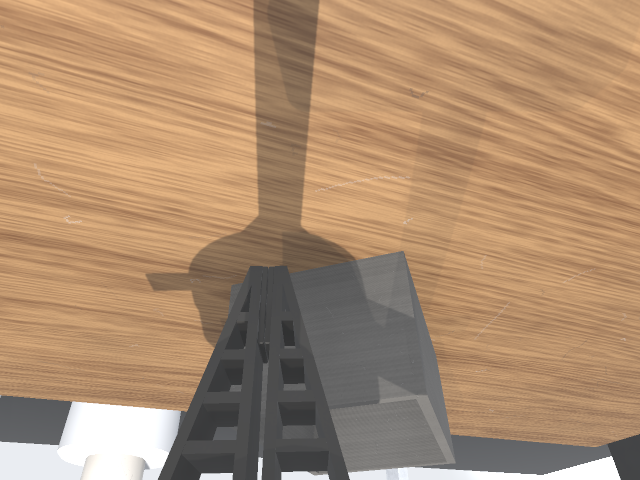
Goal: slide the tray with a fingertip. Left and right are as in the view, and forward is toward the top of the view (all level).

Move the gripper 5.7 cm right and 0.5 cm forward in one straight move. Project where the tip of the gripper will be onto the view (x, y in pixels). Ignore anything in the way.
(459, 266)

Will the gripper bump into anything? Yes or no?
No

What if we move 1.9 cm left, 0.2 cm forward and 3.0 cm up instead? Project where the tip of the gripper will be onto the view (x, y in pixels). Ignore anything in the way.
(191, 371)

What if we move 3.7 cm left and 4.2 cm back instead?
(183, 339)
